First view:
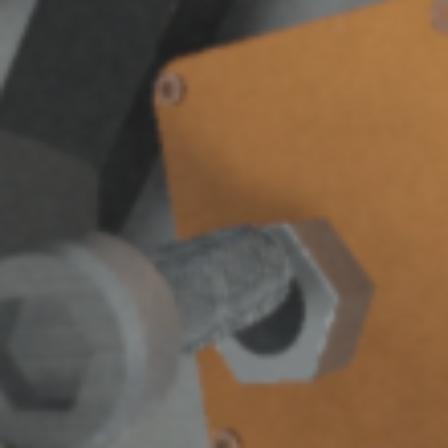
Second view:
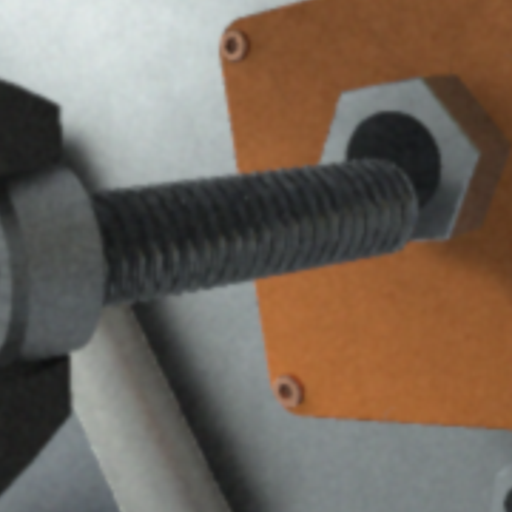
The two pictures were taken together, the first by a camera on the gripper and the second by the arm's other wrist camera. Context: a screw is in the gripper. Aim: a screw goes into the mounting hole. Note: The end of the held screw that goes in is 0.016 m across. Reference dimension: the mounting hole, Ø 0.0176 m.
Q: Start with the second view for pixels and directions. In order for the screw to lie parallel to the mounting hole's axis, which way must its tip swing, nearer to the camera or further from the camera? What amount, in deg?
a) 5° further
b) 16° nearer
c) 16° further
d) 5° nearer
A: c
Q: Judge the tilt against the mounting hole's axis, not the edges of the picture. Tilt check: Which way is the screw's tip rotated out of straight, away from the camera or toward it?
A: The tip is rotated 16° toward the camera.
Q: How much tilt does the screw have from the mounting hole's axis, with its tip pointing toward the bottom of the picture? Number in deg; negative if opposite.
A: 4
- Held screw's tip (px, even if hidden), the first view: (247, 270)
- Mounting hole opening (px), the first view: (261, 305)
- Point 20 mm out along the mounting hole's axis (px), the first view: (189, 325)
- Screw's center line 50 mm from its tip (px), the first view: (116, 322)
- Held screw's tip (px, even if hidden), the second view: (383, 205)
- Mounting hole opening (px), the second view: (391, 163)
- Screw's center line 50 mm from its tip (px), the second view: (115, 246)
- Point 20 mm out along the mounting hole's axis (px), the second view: (326, 176)
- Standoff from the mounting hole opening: 3.4 mm
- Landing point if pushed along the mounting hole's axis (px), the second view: (393, 202)
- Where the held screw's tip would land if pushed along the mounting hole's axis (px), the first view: (259, 268)
